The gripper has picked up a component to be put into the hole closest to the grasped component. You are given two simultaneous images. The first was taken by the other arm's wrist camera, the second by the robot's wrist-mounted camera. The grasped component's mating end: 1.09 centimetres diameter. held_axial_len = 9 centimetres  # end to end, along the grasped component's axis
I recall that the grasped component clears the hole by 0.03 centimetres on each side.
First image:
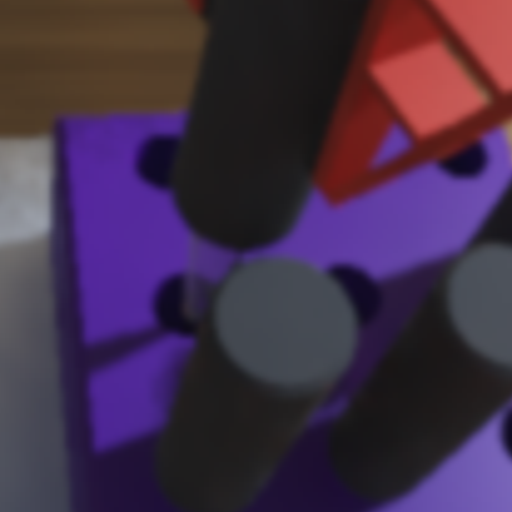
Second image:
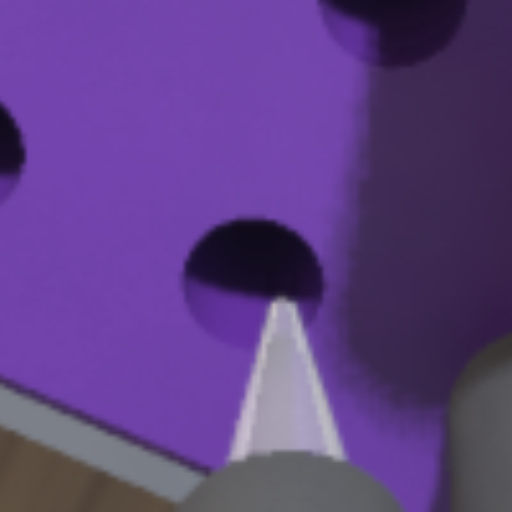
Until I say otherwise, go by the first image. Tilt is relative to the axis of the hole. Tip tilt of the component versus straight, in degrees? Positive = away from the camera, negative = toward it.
+3.4°

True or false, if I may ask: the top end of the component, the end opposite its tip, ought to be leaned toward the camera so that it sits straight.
False

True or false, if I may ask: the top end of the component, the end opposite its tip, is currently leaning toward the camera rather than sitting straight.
True

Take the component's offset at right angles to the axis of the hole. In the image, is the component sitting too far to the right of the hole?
Yes

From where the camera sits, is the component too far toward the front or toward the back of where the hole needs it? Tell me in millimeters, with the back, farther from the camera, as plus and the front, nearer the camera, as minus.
-2.6 mm
